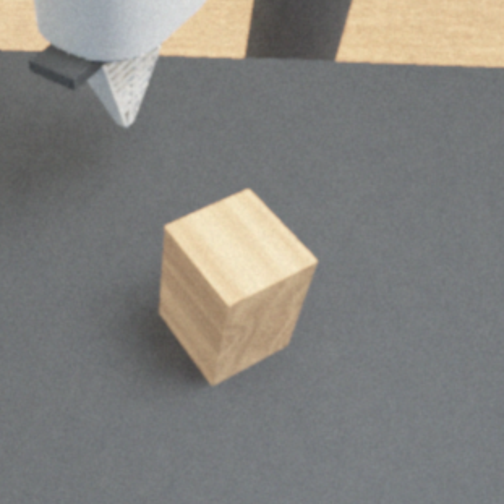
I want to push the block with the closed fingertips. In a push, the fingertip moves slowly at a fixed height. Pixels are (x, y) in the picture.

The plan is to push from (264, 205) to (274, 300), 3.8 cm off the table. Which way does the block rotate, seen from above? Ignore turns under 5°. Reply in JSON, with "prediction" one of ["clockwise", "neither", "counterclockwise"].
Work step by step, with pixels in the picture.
In the picture, it goes mostly down.
The center of mass is at (230, 289). Projected to the push's height, it's at (233, 275).
The push's line passes right of the center of mass.
Pushing down, right of the center of mass, turns it clockwise.
Answer: {"prediction": "clockwise"}
